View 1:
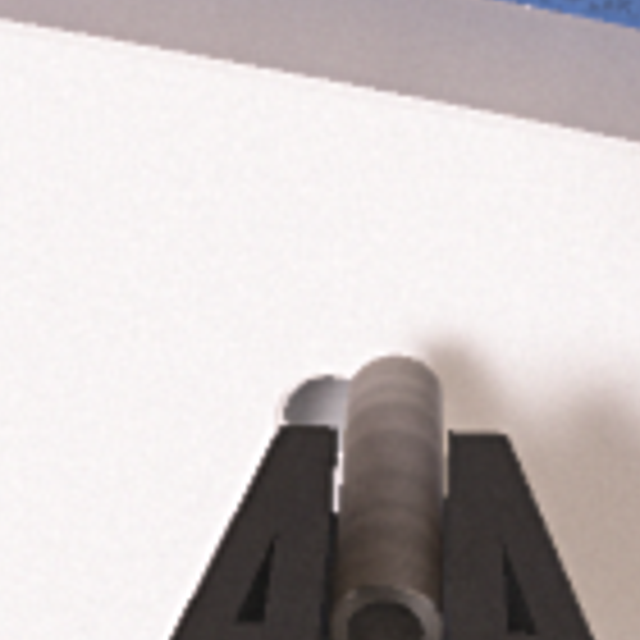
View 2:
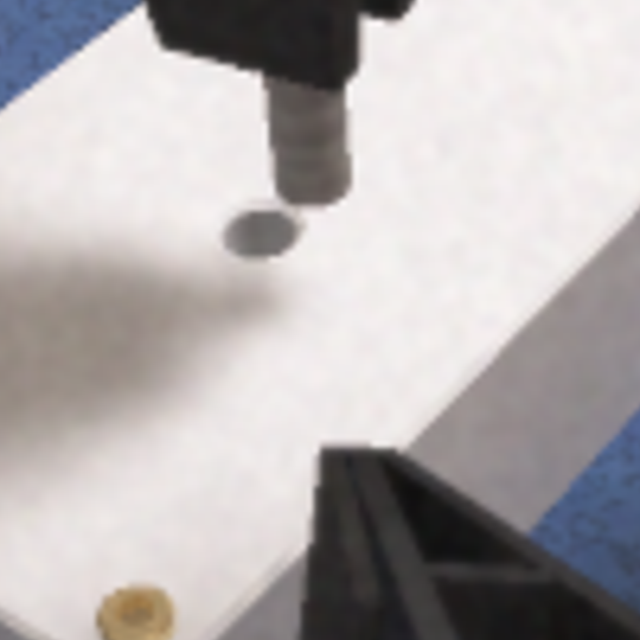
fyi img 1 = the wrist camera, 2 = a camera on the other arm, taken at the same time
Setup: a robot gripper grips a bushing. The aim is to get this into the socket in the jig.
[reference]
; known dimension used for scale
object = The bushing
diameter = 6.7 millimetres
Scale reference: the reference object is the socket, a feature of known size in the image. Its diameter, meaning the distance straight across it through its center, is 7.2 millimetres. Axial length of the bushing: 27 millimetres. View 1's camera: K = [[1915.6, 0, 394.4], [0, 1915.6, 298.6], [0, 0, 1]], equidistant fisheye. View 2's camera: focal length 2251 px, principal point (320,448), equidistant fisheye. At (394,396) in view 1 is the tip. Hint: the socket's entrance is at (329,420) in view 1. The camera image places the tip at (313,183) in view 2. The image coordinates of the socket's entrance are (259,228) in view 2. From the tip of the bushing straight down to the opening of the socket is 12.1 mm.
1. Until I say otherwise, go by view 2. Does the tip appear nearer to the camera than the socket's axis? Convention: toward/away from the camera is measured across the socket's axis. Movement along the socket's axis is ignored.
Yes

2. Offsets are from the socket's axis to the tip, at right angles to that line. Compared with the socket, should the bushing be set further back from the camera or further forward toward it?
Further back

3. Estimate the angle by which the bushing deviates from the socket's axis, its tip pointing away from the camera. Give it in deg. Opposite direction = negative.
0

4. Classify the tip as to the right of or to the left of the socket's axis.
Right

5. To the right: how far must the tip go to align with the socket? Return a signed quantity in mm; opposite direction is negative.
-5
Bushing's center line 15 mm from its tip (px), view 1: (390,515)
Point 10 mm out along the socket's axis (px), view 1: (322,489)
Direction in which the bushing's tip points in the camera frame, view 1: [0.02, -0.46, 0.89]
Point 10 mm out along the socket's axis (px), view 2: (249,143)
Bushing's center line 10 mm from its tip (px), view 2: (304,89)
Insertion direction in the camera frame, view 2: [0.07, 0.70, 0.71]
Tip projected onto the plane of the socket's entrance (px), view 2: (322,288)
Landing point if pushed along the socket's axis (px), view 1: (397,317)
